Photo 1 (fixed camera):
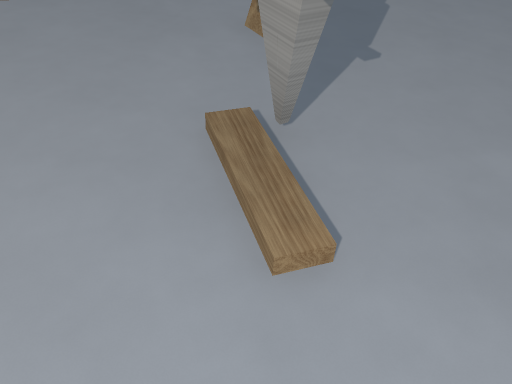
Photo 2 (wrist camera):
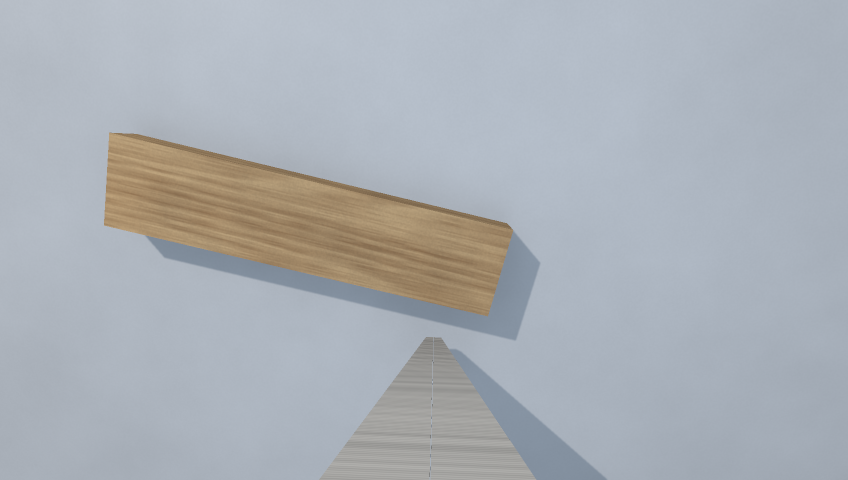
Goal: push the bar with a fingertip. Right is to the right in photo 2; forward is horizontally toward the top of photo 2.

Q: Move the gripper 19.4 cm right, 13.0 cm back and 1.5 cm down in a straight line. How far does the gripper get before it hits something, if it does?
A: About 11.1 cm
